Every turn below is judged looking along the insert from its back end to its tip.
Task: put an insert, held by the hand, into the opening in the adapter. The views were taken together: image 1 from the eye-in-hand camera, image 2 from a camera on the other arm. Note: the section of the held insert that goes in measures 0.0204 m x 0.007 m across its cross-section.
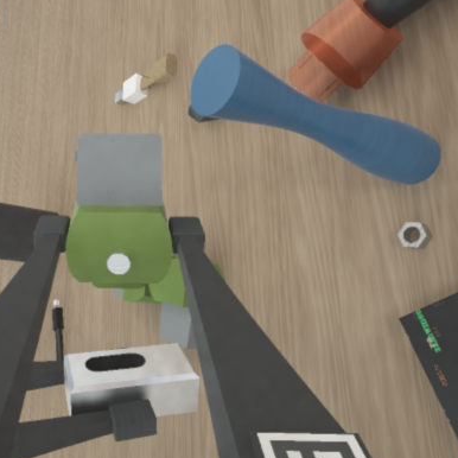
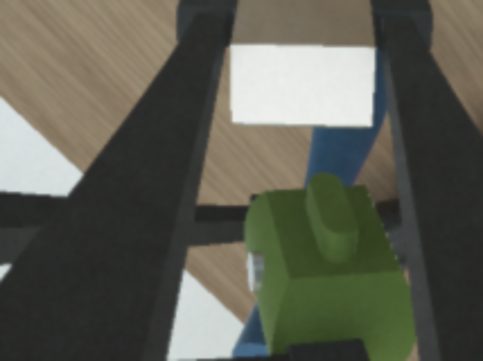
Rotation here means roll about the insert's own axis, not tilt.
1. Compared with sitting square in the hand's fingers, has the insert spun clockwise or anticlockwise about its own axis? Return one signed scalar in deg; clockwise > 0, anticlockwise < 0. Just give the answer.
0
